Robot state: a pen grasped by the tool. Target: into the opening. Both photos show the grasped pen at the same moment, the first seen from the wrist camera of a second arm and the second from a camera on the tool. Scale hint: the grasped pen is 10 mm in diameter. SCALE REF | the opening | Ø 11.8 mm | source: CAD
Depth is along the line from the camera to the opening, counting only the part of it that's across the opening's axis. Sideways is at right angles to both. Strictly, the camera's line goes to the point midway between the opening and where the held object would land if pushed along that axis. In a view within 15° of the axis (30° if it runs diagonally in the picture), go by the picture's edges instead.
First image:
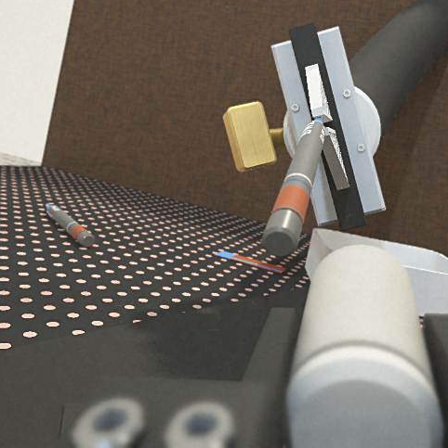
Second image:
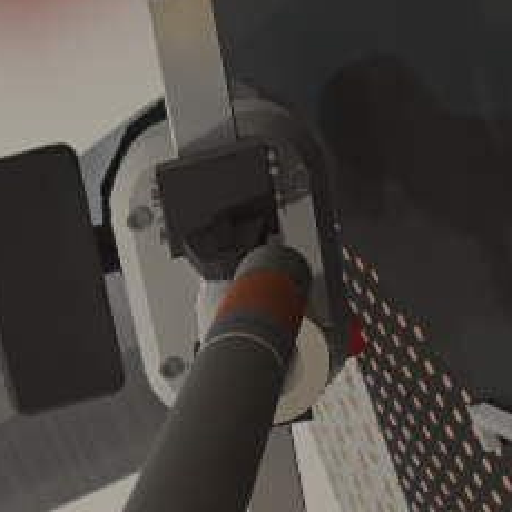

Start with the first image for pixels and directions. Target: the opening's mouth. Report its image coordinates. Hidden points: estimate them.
[360, 291]

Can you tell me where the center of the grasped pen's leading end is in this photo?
[279, 244]

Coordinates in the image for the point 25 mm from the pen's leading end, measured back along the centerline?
[292, 201]

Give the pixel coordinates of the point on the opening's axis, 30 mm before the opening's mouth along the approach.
[361, 238]

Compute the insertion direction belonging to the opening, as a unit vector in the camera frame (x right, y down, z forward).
[-0.10, 0.22, -0.97]

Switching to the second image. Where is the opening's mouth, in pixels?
[266, 367]

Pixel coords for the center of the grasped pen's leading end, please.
[274, 279]

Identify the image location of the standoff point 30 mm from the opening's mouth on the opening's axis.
[282, 434]

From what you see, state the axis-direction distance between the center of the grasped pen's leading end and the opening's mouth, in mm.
29.8

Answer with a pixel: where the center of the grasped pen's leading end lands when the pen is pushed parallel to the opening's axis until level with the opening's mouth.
[259, 230]

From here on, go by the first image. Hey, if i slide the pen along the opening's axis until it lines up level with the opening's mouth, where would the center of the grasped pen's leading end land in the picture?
[254, 296]

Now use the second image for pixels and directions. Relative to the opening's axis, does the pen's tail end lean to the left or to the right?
Left

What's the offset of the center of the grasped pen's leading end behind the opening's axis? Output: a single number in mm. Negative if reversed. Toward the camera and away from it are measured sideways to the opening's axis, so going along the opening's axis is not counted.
-21.9

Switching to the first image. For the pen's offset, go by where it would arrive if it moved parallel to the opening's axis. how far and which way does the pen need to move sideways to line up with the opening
21.1 mm right

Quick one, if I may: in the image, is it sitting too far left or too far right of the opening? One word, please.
left
